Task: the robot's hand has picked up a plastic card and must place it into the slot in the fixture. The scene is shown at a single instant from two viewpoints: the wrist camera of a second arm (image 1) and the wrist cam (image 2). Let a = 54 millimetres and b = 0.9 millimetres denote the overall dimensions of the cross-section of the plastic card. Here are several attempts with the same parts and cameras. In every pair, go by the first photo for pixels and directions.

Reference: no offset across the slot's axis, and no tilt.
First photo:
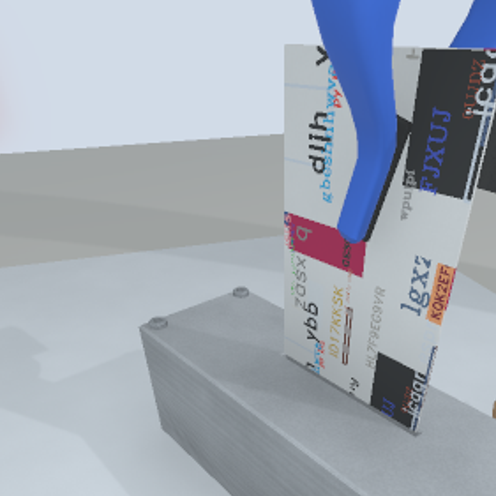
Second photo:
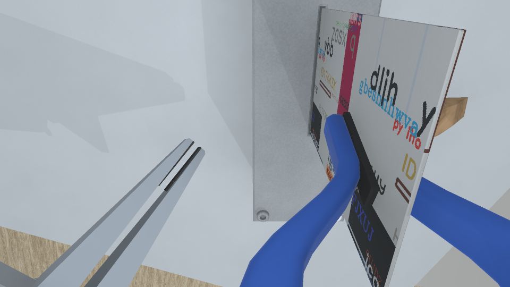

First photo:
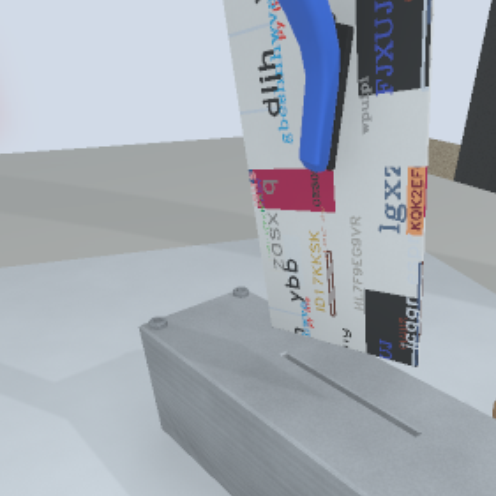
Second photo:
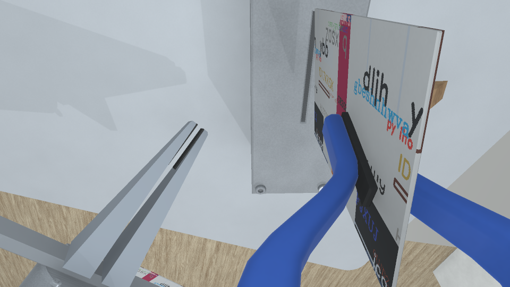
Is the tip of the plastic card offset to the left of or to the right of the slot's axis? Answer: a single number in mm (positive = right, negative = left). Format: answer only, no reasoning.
-3.3
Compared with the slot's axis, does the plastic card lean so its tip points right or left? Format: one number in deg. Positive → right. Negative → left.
+8
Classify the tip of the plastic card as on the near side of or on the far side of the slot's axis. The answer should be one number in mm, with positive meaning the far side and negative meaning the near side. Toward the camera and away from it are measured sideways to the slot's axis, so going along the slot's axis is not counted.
+2.6
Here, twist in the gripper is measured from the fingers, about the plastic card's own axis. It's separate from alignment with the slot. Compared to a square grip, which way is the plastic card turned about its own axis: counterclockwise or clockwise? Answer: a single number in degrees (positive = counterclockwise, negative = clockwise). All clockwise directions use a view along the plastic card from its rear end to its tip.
+5
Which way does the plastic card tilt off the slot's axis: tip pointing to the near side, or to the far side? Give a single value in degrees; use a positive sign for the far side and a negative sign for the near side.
-5

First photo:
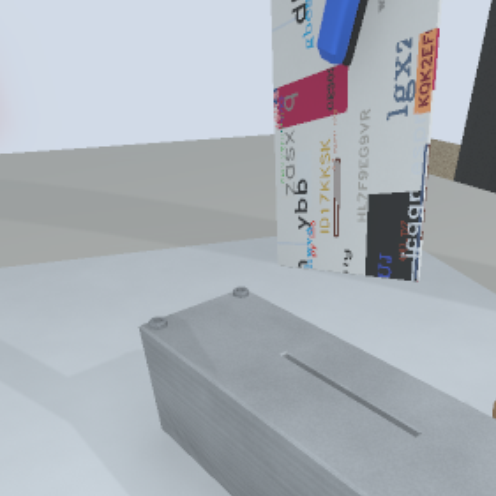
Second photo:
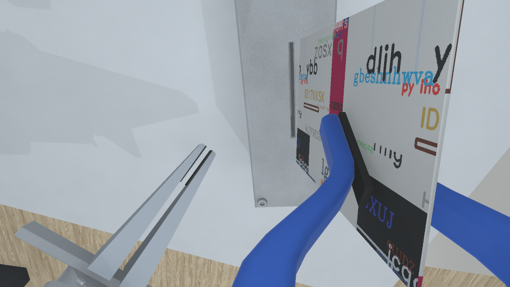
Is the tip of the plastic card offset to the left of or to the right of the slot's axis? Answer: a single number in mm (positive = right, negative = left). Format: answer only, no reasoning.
-4.8
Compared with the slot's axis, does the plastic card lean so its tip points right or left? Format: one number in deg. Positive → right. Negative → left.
+4
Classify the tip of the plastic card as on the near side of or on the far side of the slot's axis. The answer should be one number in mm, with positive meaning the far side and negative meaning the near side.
+5.0
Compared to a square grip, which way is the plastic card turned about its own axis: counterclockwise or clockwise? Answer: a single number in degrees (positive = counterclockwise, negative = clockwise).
0
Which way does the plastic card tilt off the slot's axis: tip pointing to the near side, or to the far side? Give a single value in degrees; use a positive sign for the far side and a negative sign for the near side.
-17

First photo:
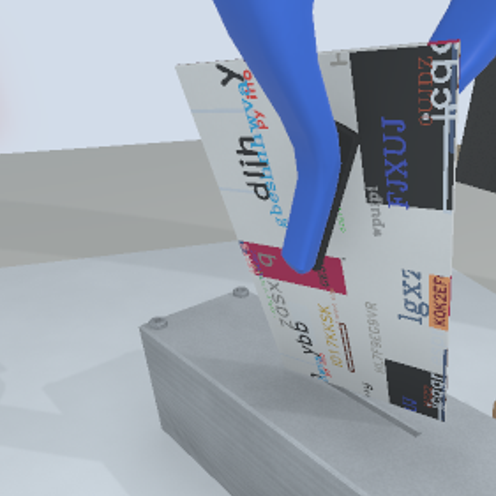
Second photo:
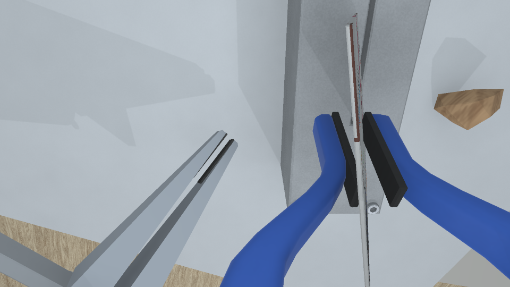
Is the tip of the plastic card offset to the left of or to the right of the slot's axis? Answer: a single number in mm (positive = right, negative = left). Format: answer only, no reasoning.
+4.3
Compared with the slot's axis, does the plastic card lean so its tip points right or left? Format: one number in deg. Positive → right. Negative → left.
+12
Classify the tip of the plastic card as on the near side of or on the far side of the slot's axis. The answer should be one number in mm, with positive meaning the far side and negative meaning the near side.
-4.5
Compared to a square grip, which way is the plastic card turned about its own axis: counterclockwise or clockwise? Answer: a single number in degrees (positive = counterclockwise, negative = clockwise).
+12
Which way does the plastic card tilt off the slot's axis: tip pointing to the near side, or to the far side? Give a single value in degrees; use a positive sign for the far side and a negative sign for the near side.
+14

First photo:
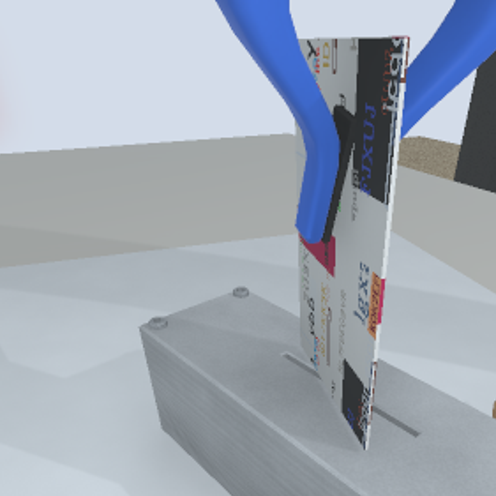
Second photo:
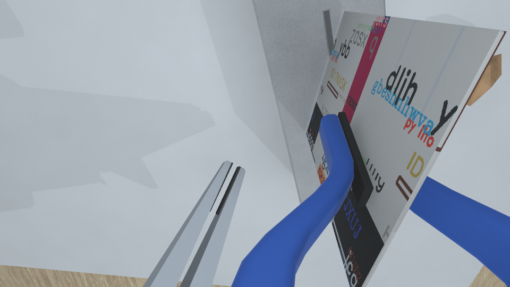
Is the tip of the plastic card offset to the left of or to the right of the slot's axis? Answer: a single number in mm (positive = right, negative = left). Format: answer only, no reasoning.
-4.4
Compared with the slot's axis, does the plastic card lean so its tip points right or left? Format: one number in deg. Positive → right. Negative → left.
+2
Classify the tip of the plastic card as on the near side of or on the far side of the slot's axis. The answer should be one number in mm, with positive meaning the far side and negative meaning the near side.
-3.0
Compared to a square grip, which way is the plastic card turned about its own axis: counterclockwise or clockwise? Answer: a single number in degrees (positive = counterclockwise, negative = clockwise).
-12
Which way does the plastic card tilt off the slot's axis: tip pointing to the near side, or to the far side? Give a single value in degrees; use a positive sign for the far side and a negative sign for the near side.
+1
